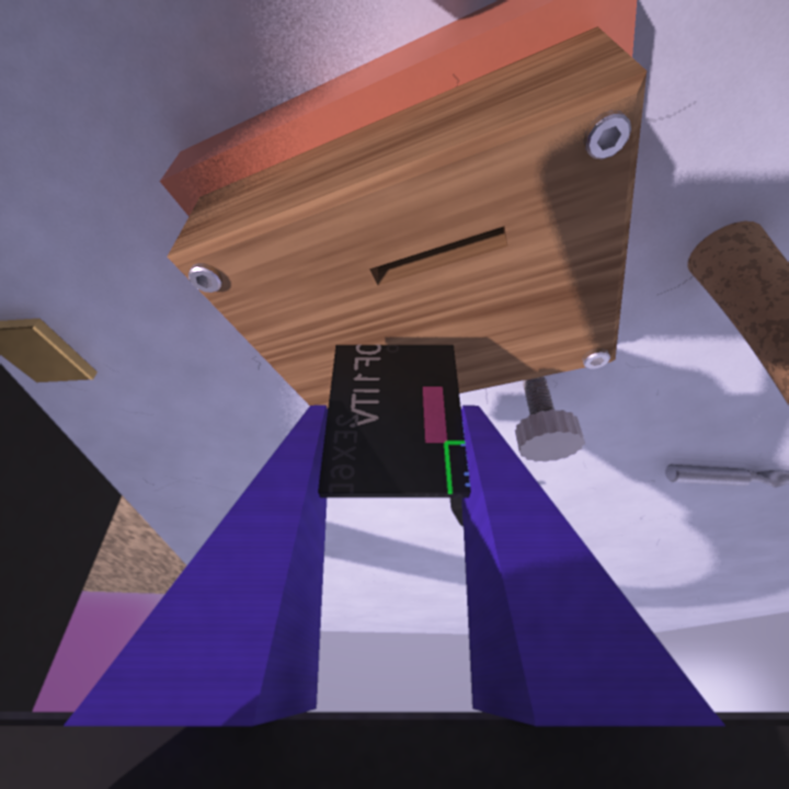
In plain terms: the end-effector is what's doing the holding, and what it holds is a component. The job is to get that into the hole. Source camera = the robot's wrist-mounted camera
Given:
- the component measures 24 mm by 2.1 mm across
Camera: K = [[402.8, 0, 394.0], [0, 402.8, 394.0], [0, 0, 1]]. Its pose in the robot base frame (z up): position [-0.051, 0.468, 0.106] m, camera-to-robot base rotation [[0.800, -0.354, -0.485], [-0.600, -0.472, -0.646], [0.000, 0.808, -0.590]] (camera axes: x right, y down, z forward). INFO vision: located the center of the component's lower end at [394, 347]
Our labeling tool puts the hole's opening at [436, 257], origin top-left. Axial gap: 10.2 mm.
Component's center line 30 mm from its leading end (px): [394, 484]
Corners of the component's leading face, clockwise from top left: [335, 343], [453, 344], [452, 351], [336, 350]
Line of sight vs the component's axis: 47 degrees
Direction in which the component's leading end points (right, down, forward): [0.00, -0.80, 0.60]
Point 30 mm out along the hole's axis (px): [449, 380]
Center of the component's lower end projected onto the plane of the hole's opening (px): [394, 313]
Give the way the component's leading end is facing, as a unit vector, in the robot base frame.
[0.00, -0.01, -1.00]
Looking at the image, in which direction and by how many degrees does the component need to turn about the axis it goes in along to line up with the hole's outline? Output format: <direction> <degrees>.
counterclockwise 20
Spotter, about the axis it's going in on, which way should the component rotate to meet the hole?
Counterclockwise
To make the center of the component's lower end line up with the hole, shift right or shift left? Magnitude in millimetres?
Right, 9 mm
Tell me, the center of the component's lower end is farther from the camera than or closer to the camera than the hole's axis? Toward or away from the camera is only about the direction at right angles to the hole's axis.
Farther
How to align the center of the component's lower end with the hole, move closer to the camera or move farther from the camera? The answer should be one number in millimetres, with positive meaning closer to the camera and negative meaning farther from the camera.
+13
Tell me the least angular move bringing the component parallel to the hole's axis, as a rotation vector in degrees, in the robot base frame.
[0, 0, 0]
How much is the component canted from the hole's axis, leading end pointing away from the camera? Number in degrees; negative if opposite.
0
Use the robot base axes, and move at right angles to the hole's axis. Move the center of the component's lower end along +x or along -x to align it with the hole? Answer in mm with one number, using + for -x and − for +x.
-15
